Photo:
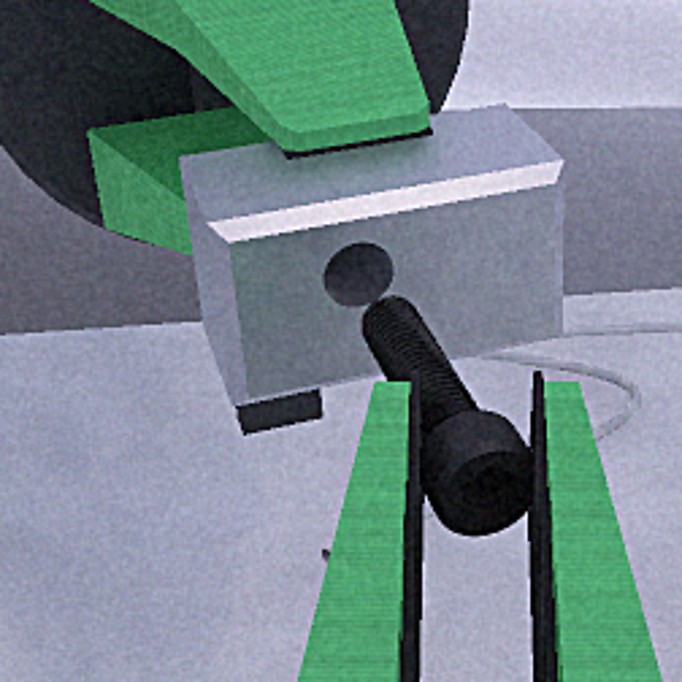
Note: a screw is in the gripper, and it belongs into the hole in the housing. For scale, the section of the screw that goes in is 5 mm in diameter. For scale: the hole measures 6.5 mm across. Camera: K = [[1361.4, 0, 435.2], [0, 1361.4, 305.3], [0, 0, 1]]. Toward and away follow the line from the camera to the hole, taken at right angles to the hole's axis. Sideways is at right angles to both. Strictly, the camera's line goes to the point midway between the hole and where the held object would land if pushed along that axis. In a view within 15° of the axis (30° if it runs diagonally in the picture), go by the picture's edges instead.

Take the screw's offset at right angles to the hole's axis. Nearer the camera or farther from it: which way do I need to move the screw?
Farther from it.
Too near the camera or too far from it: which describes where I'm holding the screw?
Too near the camera.
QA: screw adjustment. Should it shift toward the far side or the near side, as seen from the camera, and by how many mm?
Far side, 1.3 mm
